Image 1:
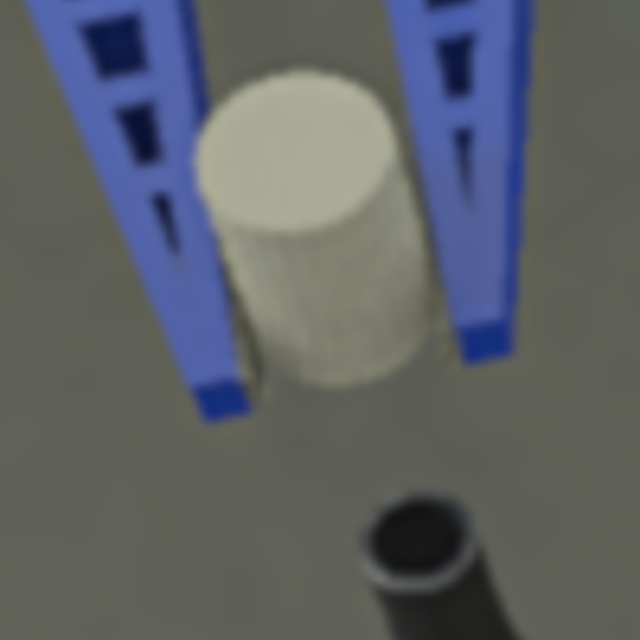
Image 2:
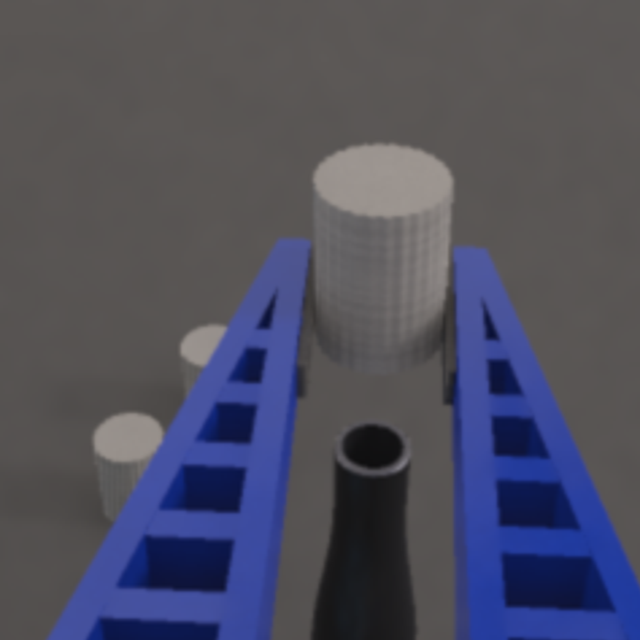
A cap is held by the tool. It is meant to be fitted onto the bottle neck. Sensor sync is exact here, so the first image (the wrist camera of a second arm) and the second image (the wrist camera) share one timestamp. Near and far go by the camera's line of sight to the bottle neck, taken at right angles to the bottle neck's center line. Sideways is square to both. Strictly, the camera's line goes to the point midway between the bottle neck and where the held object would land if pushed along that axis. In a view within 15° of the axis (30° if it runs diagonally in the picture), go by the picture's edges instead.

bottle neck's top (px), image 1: (417, 537)
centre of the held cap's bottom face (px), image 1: (345, 308)
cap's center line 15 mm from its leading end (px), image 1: (310, 200)
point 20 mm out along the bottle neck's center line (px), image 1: (371, 409)
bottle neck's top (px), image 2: (372, 446)
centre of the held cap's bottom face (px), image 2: (379, 333)
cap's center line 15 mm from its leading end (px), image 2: (381, 228)
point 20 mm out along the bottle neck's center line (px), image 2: (378, 334)
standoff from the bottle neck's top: 25.7 mm
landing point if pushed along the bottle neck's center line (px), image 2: (372, 481)
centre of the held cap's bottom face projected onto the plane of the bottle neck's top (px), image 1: (405, 477)
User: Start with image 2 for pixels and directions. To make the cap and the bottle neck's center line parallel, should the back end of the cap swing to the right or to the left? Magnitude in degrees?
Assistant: right, 1.1°
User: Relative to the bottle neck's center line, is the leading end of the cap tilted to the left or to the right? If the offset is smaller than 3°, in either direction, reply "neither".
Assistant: neither
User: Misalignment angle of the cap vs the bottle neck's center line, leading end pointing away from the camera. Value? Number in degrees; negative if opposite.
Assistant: -1.9
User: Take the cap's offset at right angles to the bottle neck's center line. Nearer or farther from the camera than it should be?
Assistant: nearer
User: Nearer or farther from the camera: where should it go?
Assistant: farther
